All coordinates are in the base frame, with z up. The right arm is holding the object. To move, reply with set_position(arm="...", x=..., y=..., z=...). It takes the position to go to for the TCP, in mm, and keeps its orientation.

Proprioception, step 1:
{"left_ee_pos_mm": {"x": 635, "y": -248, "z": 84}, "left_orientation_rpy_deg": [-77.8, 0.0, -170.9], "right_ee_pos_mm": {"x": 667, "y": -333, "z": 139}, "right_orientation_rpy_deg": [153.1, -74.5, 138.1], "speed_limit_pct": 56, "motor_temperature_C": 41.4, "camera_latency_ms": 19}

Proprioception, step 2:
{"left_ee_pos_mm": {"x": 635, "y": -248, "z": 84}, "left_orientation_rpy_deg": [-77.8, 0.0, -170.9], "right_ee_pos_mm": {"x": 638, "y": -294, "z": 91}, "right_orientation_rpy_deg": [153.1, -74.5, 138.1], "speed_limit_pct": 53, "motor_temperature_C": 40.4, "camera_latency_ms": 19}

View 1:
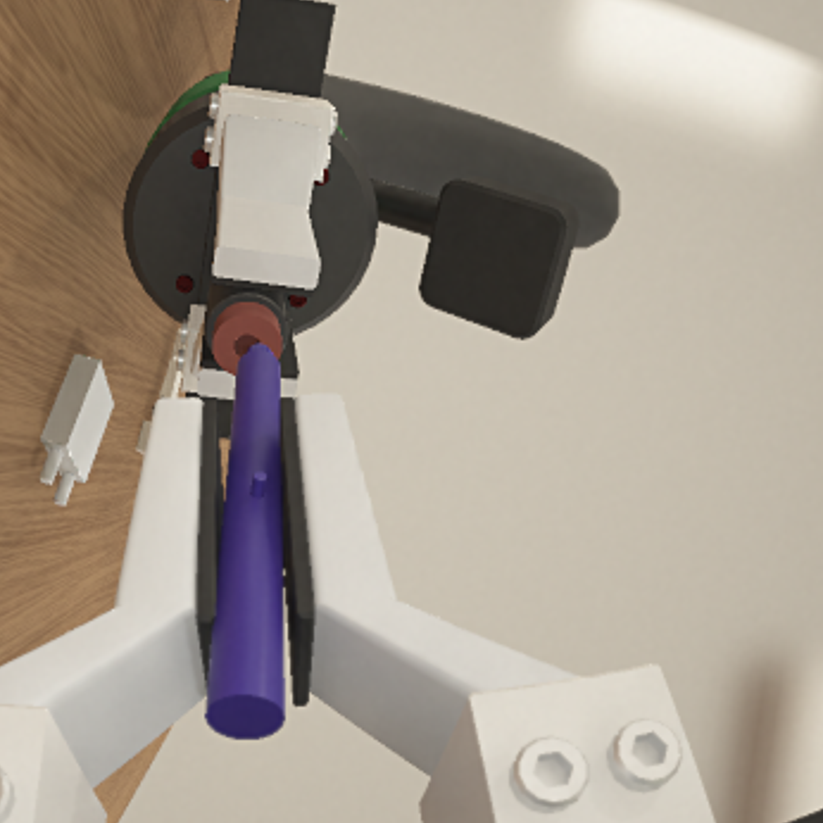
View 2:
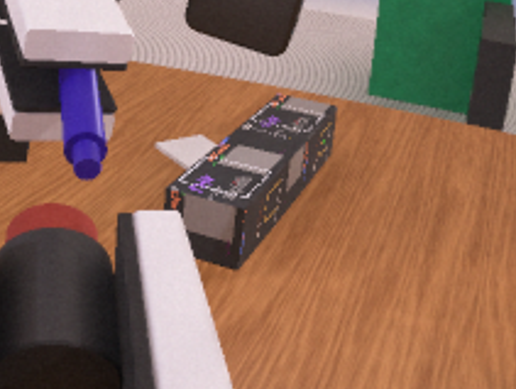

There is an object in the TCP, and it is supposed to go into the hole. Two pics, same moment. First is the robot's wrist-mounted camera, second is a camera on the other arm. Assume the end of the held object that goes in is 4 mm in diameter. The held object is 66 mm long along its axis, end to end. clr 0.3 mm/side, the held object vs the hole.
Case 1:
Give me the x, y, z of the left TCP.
{"x": 635, "y": -248, "z": 84}
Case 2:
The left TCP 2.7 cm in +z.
set_position(arm="left", x=635, y=-248, z=111)
